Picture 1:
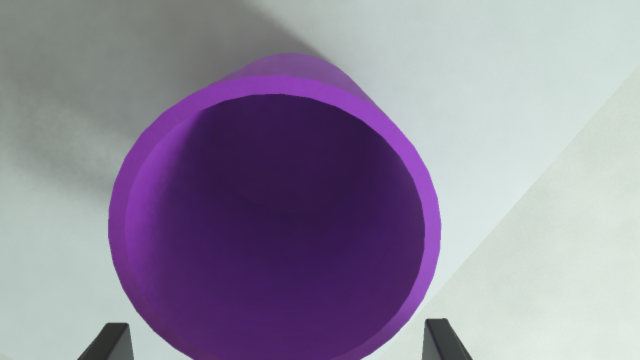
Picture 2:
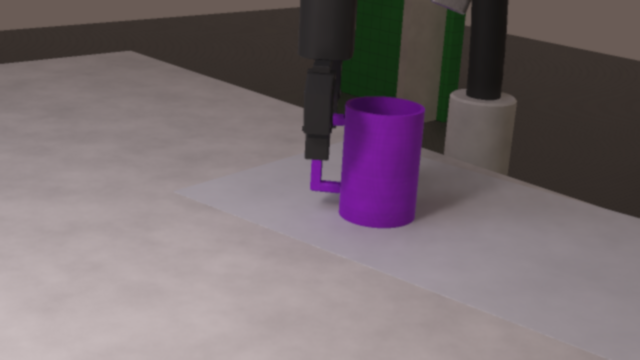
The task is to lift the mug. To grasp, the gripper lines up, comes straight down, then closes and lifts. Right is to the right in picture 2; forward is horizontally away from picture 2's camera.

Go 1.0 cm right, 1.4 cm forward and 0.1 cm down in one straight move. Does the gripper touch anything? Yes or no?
No
